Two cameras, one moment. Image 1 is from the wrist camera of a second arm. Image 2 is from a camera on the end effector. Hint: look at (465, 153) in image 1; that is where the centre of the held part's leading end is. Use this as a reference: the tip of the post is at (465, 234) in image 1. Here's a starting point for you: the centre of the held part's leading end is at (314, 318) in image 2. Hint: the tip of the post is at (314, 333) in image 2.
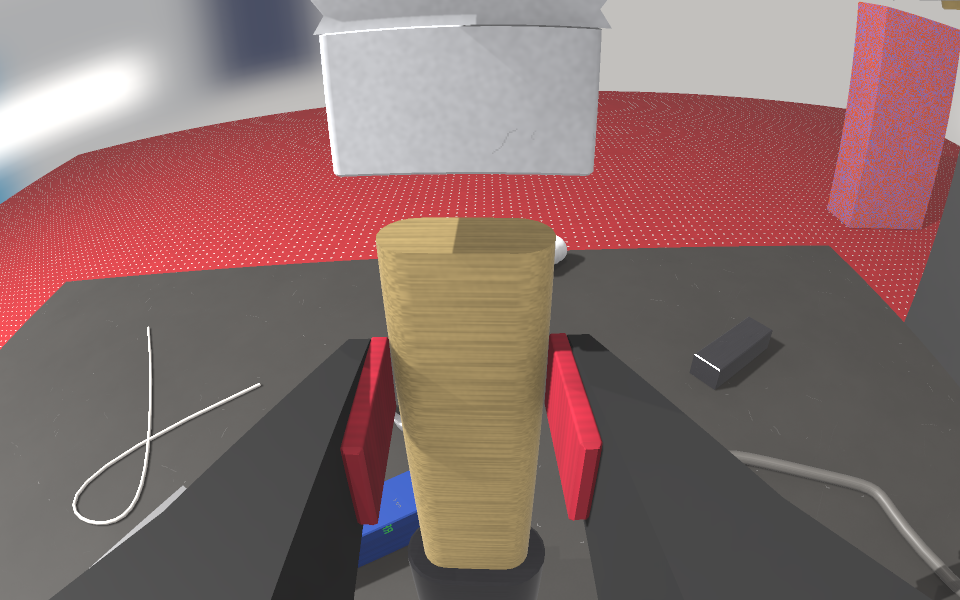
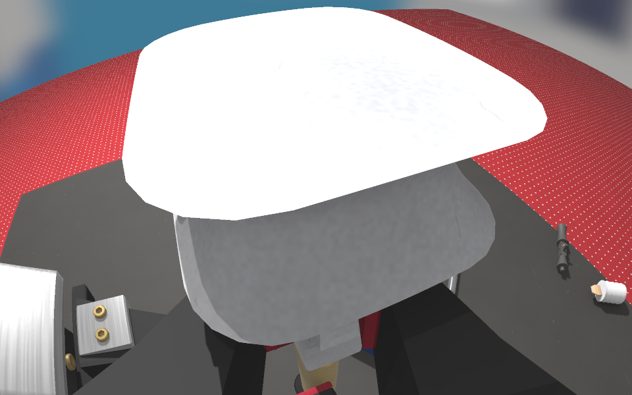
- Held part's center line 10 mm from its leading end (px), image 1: (463, 56)
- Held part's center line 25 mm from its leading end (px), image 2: (312, 255)
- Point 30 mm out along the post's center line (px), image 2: (311, 267)
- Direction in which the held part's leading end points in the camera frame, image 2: [0.02, 0.73, 0.68]
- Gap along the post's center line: 9.1 mm
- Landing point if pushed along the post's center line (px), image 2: (315, 334)
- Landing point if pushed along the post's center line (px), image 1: (467, 233)

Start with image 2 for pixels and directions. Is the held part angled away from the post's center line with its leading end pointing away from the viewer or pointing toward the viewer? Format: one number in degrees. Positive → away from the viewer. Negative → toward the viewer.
0

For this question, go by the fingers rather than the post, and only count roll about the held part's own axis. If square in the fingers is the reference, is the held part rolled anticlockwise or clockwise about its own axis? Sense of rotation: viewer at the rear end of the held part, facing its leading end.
Anticlockwise

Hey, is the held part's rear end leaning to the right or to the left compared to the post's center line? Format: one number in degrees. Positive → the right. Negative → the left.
0

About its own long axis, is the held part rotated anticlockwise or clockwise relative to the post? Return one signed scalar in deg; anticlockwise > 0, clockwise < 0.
0

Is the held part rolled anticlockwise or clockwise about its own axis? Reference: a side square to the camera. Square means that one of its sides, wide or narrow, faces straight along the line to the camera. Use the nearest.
Anticlockwise

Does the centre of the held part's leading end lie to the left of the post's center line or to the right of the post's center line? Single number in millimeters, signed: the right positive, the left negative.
0.3
